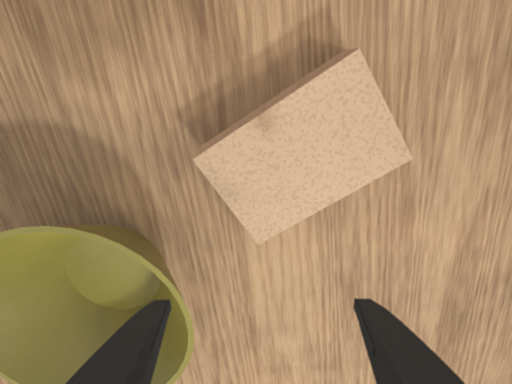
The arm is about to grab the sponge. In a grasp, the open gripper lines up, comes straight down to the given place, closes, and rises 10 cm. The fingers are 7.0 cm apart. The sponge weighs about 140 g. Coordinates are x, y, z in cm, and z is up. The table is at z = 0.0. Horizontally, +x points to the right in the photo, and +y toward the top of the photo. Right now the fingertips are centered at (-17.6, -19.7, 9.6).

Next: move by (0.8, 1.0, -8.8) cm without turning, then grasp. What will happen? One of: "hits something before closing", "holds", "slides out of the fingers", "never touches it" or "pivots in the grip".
hits something before closing

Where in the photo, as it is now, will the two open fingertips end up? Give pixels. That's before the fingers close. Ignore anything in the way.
(218, 191) and (329, 189)

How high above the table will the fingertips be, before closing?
0.8 cm

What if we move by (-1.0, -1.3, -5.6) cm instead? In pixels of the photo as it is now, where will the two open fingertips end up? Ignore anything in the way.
(180, 249) and (304, 248)

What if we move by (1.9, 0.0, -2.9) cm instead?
(228, 258) and (377, 257)

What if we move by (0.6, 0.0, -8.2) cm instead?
(214, 209) and (326, 207)

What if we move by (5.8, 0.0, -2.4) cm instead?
(311, 266) and (467, 265)

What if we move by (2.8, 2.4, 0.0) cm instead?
(243, 251) and (442, 249)

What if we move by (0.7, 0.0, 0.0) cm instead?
(187, 304) and (370, 302)

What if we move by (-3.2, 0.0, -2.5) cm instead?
(115, 263) and (267, 262)
